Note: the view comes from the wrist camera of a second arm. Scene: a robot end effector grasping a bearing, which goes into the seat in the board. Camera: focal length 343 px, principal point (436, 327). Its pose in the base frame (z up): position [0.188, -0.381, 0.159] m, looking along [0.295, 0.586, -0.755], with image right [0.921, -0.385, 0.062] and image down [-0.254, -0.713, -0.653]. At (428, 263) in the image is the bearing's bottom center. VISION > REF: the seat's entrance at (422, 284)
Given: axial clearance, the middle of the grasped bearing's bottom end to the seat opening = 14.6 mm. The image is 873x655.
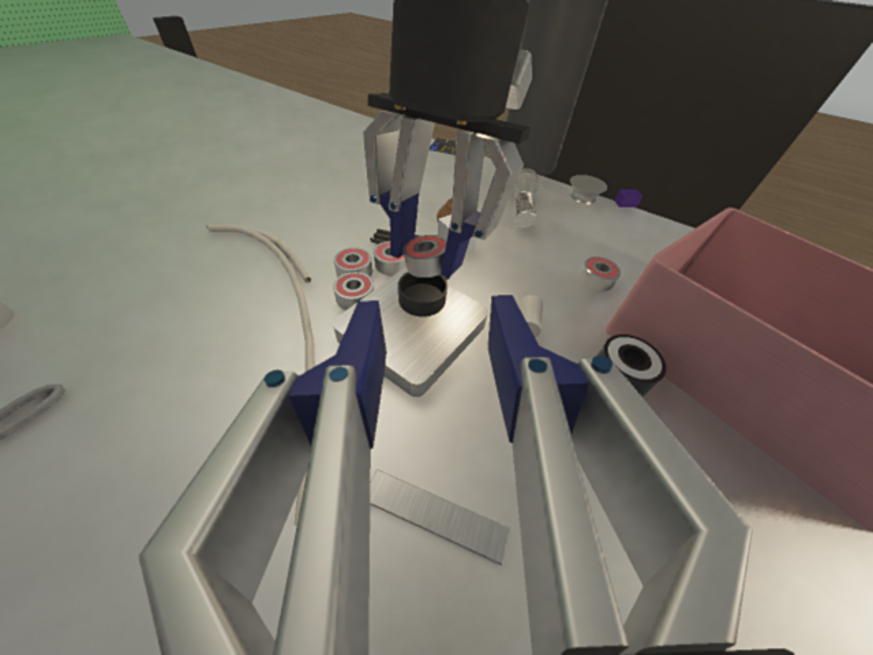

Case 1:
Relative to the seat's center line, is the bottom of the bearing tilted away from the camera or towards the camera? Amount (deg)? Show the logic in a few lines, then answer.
If it were straight, the bearing would be seen about 51° from end-on
It's seen about 56° from end-on
Its back end leans 56 - 51 = 5° away from the camera, so its bottom points towards the camera
=> towards, 5 deg
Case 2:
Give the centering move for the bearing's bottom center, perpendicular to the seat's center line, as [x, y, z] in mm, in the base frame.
[-5.5, -4.4, 0.0]
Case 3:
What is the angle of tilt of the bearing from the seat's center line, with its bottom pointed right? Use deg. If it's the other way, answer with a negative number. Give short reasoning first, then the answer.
Bottom at (428, 263)
10 mm back along its center line: (426, 251)
If it were straight, that would be at (429, 252)
The difference has a component of 2.7 px left
At about 1.46 px/mm, that's 2.7 / 1.46 = 1.8 mm
Its back end leans asin(1.8 / 10) = 10° that way, so its bottom points right
=> 10
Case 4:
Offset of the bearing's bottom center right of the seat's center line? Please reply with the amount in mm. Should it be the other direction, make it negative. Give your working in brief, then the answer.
Bottom at (428, 263), seat at (422, 284)
Gap along the axis ≈ 14.6 mm
Pushed straight in, it lands at (427, 279)
Its miss has a component of 4.5 px right
Scale that way ≈ 1.36 px/mm
Offset = 4.5 / 1.36 = 3.3 mm
=> 3.3
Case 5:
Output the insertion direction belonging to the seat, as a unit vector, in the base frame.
[0.00, 0.00, -1.00]
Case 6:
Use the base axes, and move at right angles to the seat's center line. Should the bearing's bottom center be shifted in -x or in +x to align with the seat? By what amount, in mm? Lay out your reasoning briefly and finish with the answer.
Move right ≈ -3.3 mm, along [0.92, -0.40, 0.00]
Move away from the camera ≈ -6.2 mm, along [0.40, 0.92, 0.00]
x: -3.3 × 0.92 + -6.2 × 0.4 = -5.5 mm
=> -x, 5.5 mm
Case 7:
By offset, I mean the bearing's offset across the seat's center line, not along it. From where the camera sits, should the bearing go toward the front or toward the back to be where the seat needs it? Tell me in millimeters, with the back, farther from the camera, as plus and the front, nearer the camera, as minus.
-6.2 mm
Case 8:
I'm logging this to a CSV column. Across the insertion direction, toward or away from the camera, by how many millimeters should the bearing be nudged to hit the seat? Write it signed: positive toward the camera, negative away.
6.2
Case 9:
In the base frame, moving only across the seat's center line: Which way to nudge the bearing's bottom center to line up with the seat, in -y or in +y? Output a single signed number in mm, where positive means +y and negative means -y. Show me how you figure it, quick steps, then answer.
Move right ≈ -3.3 mm, along [0.92, -0.40, 0.00]
Move away from the camera ≈ -6.2 mm, along [0.40, 0.92, 0.00]
y: -3.3 × -0.4 + -6.2 × 0.92 = -4.4 mm
=> -4.4
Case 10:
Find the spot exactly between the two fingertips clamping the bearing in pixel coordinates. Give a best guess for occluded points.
(426, 260)
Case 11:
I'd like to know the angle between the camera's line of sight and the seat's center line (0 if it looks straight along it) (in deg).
48 deg
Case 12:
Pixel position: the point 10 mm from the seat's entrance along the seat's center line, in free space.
(423, 274)
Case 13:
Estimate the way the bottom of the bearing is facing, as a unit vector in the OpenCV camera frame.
[0.12, 0.71, 0.70]
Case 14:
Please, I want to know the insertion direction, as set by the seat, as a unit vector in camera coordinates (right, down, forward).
[-0.06, 0.65, 0.75]
